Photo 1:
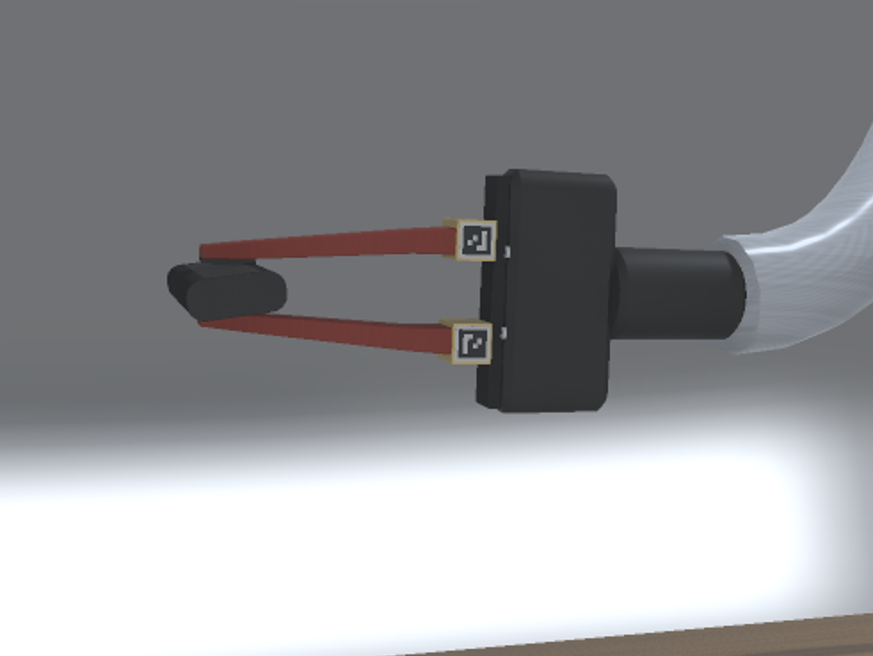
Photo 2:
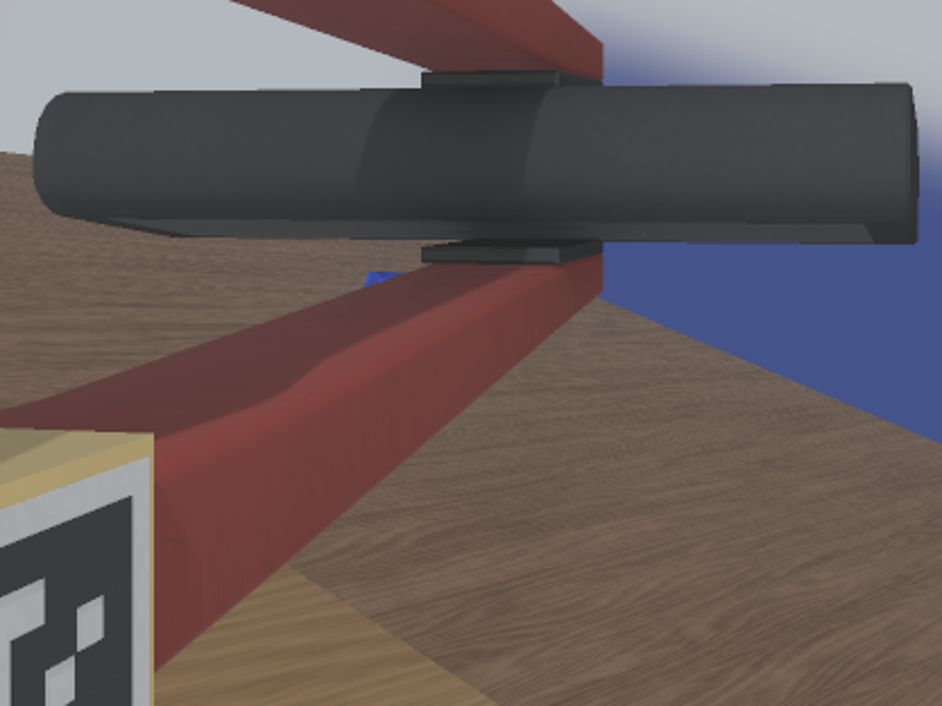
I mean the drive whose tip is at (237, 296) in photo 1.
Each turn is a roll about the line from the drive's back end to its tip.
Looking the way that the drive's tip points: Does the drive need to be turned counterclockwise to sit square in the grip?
Yes
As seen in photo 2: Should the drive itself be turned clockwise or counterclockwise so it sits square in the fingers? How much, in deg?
Counterclockwise, 9°
